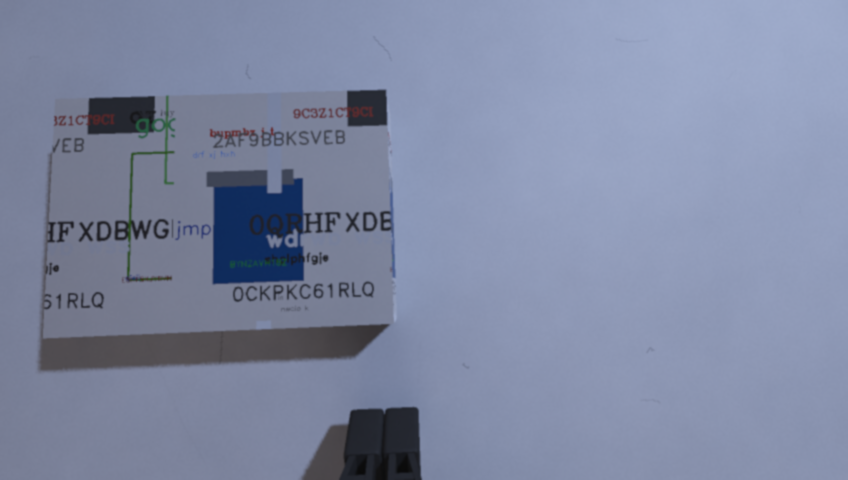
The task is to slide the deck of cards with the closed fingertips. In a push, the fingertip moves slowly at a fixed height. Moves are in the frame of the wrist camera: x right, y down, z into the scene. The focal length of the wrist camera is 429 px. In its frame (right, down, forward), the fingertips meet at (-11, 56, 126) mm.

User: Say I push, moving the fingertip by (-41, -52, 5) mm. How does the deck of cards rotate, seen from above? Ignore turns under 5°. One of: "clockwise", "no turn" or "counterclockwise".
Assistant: no turn

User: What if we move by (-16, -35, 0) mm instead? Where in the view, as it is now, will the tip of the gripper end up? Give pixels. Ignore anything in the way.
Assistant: (331, 313)

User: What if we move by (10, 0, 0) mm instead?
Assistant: (420, 431)

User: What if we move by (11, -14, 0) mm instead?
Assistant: (423, 384)
